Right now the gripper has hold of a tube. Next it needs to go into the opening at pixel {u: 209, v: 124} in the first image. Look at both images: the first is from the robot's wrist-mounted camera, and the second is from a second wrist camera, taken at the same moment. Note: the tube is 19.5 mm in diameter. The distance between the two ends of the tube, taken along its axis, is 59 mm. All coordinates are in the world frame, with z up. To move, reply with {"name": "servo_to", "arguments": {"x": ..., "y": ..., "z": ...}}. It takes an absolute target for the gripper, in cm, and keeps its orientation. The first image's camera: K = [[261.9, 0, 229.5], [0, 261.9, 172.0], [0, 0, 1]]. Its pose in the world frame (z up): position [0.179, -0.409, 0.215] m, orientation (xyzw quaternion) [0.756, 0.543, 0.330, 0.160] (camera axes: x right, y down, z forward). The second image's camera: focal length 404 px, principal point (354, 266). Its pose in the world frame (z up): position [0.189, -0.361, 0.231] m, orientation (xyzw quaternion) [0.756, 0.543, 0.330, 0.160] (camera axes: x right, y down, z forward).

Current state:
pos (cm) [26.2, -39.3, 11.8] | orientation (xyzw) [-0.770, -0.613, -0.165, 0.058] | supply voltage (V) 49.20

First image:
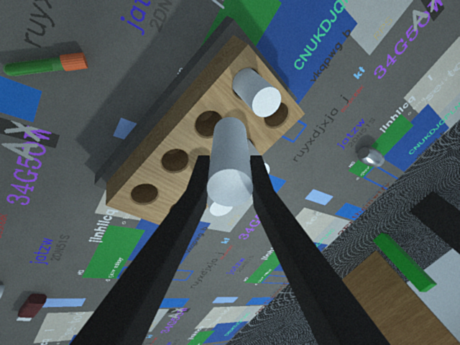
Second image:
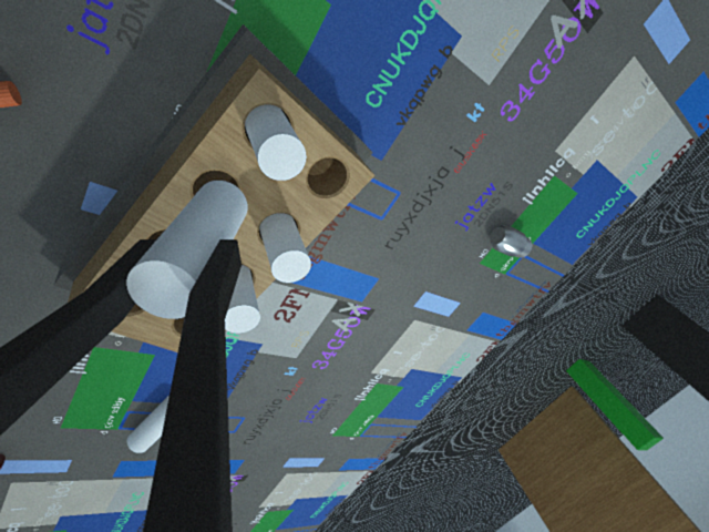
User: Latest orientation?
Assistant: [-0.770, -0.613, -0.165, 0.058]
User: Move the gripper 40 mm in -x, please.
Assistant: {"name": "servo_to", "arguments": {"x": 22.2, "y": -39.3, "z": 11.8}}
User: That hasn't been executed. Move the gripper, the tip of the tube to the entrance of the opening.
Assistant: {"name": "servo_to", "arguments": {"x": 27.6, "y": -39.9, "z": 8.0}}
